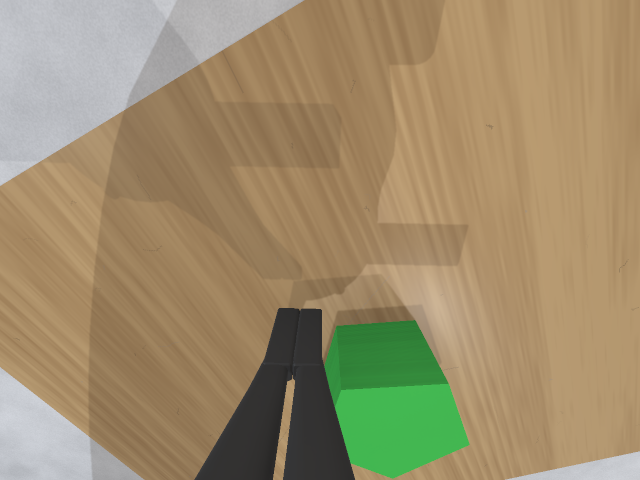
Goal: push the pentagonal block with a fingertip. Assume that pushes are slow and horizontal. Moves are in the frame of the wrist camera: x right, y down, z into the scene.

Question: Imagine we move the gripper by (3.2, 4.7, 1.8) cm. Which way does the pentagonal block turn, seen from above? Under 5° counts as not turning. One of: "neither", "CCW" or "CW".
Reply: CCW
